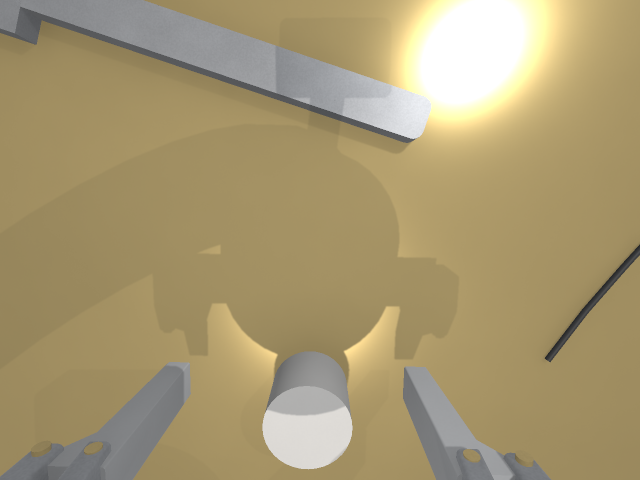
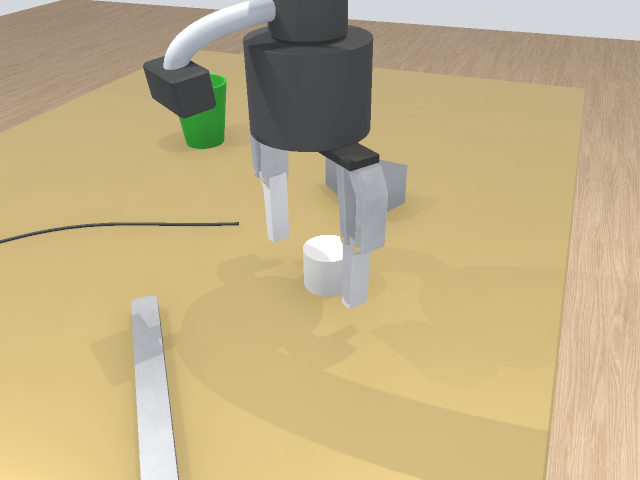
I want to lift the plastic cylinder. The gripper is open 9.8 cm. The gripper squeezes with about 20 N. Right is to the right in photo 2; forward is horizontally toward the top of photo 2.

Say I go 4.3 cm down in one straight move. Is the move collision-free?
No.
